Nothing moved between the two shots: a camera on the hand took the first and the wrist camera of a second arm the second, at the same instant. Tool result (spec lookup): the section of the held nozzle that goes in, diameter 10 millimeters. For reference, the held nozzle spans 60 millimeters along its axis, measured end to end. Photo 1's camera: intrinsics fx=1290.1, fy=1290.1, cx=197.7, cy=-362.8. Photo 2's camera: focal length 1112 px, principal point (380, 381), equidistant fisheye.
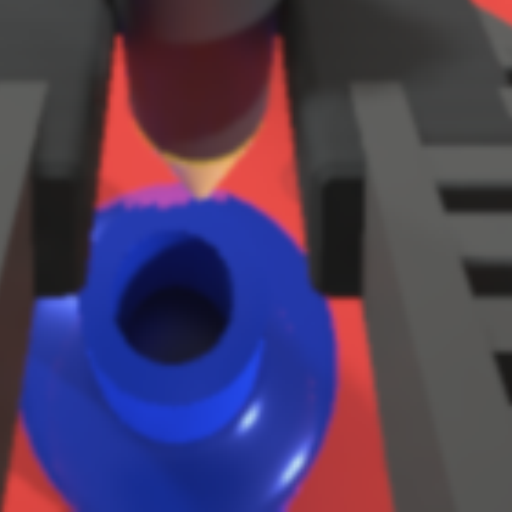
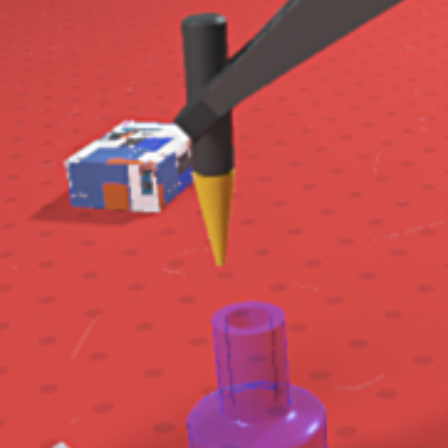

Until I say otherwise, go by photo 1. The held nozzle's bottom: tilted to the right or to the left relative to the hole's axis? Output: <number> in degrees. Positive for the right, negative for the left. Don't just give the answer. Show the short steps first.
Bottom at (199, 186)
30 mm back along its center line: (198, 61)
If it were straight, that would be at (199, 61)
The difference has a component of 1.3 px to the left
At about 14.68 px/mm, that's 1.3 / 14.68 = 0.1 mm
Its top leans asin(0.1 / 30) = 0° that way
So: 0
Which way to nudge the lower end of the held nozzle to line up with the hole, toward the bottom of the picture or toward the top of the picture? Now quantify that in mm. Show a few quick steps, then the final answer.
Bottom at (199, 186), hole at (173, 296)
Gap along the axis ≈ 12.9 mm
Pushed straight in, it lands at (199, 225)
Its miss has a component of 70.7 px toward the top of the picture
Scale that way ≈ 11.68 px/mm
Offset = 70.7 / 11.68 = 6.1 mm
So: down, 6.1 mm
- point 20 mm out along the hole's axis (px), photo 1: (169, 241)
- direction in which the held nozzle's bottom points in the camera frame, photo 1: [0.00, 0.62, 0.79]
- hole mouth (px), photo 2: (248, 317)
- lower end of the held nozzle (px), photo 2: (221, 264)
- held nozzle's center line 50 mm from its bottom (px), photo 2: (206, 59)
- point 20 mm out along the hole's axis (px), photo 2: (242, 240)
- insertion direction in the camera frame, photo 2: [0.01, 0.86, 0.50]
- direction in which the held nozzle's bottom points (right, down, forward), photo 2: [0.01, 0.86, 0.50]
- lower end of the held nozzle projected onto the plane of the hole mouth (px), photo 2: (225, 313)
